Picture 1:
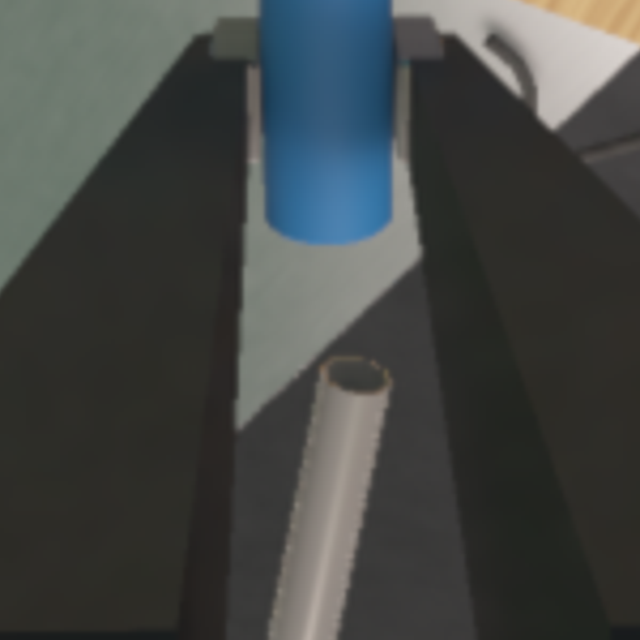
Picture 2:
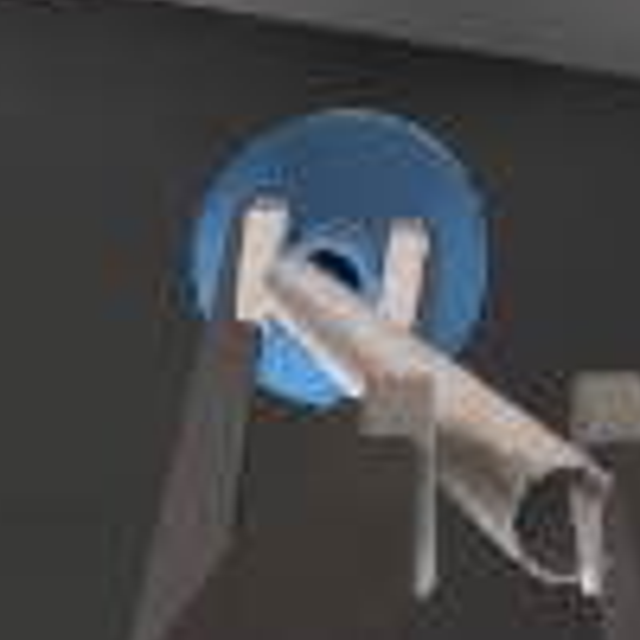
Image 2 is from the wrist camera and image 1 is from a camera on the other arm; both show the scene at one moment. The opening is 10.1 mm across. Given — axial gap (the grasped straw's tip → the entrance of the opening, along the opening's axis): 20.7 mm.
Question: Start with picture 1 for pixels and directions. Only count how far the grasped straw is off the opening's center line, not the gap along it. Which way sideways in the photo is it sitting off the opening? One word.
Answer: right
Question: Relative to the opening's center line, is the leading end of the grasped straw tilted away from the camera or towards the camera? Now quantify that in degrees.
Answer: 1 degree towards
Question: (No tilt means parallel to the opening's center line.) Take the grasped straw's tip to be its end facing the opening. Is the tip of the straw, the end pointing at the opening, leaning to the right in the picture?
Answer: Yes
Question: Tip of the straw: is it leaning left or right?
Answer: Right.
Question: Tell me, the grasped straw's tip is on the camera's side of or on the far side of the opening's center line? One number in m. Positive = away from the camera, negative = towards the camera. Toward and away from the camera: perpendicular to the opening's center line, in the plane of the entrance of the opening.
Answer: 0.002
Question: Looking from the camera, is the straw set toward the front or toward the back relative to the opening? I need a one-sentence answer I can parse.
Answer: It is set toward the back.
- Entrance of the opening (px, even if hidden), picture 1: (328, 216)
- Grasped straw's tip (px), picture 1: (356, 375)
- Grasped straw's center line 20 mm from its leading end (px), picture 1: (326, 521)
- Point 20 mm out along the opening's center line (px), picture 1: (330, 377)
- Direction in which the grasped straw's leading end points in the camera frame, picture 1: [0.17, -0.93, -0.32]
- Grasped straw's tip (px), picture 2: (293, 288)
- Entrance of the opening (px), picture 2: (324, 288)
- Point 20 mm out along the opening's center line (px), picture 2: (315, 303)
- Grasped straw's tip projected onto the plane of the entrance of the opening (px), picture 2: (304, 274)
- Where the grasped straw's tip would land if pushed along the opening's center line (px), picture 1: (354, 209)
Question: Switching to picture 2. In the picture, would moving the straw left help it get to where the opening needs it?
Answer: No
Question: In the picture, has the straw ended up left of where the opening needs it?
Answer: Yes
